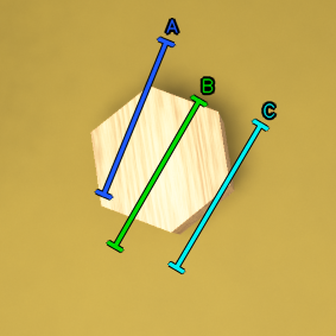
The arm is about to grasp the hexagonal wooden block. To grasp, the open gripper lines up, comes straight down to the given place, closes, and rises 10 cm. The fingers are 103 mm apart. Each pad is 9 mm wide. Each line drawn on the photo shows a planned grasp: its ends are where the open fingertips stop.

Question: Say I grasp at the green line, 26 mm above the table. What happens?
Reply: It's held firmly, and lifts cleanly.
